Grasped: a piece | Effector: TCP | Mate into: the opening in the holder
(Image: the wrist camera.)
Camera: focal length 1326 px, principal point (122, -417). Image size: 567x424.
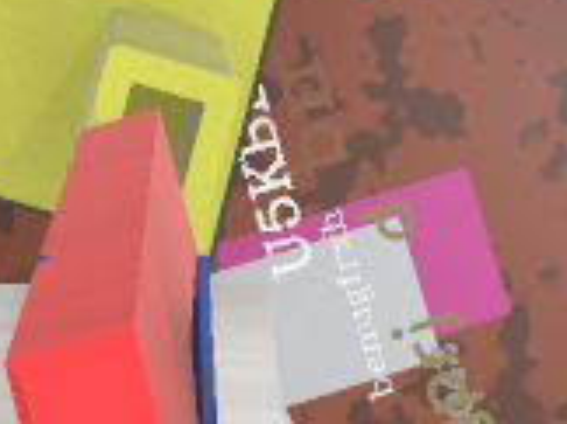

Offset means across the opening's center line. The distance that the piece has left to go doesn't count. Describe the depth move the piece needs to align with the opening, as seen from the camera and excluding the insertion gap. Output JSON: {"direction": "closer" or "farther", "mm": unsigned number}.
{"direction": "farther", "mm": 1.7}
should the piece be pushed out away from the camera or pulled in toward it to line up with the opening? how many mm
pushed out away from the camera, 1.7 mm
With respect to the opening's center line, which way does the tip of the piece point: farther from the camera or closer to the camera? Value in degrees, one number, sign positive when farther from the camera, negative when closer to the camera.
+1
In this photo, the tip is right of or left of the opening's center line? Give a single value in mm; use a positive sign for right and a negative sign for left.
-1.5
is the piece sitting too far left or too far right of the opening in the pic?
too far left
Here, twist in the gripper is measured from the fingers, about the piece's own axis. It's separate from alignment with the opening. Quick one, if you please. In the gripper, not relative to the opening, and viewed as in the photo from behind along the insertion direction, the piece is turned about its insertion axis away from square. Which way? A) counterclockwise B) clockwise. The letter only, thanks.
A
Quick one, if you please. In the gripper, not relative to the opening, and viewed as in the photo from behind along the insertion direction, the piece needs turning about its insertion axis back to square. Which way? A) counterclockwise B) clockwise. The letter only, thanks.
B
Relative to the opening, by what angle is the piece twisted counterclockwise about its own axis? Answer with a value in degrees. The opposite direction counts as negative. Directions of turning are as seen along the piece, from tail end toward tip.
+32
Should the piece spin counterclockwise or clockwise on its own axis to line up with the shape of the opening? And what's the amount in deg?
32° clockwise
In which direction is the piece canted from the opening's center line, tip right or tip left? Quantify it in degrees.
3° right
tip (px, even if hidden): (140, 188)
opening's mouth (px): (150, 159)
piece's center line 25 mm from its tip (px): (130, 263)
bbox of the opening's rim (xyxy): [95, 81, 205, 239]
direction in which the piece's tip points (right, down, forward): [0.05, 0.16, 0.99]
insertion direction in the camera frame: [0.00, 0.14, 0.99]
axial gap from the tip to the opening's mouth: 17.2 mm
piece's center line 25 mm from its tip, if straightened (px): (143, 268)
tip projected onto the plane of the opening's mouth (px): (138, 146)
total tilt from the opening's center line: 3°
